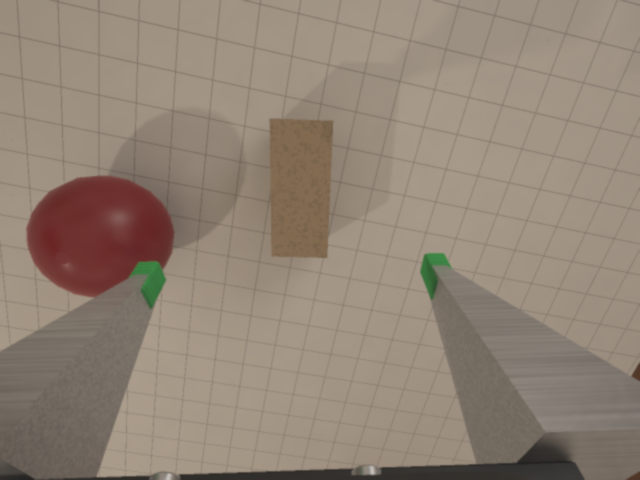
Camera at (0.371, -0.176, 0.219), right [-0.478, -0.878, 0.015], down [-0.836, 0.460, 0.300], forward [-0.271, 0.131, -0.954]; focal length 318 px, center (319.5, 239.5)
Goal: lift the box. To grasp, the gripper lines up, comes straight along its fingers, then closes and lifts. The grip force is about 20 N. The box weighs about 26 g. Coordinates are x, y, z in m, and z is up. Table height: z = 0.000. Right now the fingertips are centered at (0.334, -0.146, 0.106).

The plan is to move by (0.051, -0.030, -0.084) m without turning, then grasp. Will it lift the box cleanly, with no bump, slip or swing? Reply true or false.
true
